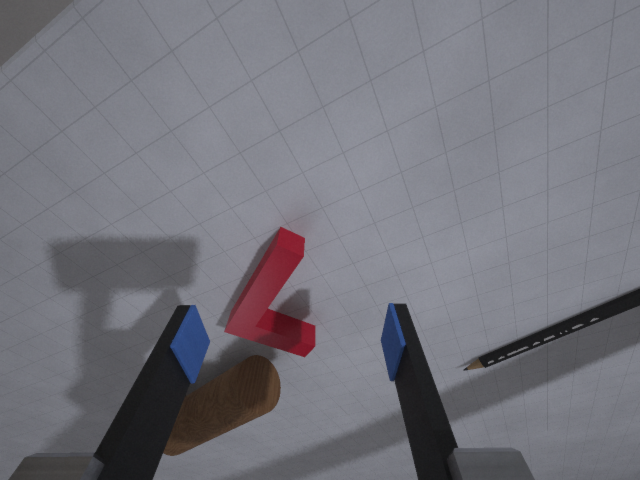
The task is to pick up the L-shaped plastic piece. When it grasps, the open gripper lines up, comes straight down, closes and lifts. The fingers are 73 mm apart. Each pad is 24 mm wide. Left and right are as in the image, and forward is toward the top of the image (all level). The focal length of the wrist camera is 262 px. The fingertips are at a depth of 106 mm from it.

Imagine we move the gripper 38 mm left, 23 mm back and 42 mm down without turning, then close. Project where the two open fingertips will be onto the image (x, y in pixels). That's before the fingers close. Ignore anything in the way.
(174, 289) and (299, 288)

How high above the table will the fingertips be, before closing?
8 mm

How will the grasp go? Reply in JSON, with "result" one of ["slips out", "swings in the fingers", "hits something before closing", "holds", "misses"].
{"result": "holds"}
